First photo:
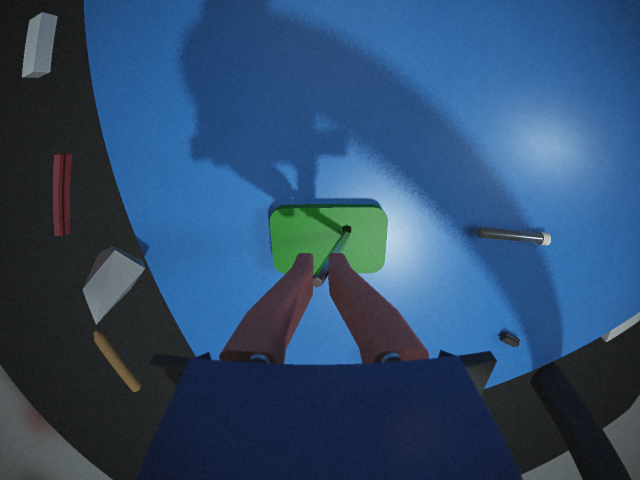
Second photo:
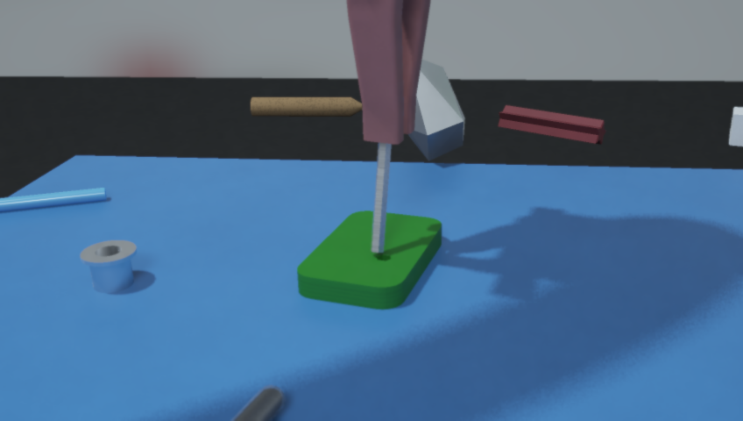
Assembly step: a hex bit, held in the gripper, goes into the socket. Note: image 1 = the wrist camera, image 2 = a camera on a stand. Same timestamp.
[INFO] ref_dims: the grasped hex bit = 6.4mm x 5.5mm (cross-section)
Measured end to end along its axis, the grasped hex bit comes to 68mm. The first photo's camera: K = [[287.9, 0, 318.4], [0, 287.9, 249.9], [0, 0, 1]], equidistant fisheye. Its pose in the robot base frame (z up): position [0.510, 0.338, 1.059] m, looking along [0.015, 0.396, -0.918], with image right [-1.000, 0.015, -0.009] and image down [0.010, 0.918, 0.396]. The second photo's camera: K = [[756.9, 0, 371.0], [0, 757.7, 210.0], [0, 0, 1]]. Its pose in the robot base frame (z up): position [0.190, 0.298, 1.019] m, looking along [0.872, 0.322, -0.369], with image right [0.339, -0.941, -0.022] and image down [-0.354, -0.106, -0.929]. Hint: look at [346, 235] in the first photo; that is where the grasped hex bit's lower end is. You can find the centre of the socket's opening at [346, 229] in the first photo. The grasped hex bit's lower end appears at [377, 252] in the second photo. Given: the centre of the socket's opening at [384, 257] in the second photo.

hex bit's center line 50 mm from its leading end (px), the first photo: [326, 266]
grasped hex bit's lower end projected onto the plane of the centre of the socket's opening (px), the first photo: [346, 234]
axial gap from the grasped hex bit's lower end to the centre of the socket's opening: 2.0 mm
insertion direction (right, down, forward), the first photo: [0.01, -0.40, 0.92]
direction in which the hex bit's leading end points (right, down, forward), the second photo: [-0.07, 0.99, 0.09]
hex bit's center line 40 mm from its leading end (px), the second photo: [383, 167]
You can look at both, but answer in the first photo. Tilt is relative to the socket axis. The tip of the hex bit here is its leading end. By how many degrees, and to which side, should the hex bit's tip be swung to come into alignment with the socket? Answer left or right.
17 degrees, left
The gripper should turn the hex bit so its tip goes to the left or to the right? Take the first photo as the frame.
So the tip goes to the left.
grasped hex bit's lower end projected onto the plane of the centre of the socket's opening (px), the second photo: [377, 256]
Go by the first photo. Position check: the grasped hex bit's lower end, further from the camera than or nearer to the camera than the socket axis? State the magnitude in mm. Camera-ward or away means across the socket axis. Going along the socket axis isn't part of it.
further, 3.4 mm
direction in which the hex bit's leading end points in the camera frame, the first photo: [0.30, -0.39, 0.87]
